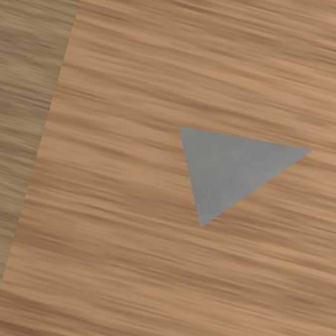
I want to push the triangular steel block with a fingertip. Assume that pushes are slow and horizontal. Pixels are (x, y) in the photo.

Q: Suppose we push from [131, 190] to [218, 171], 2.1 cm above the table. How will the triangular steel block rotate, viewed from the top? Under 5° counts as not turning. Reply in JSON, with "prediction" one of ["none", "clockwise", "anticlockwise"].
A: {"prediction": "none"}
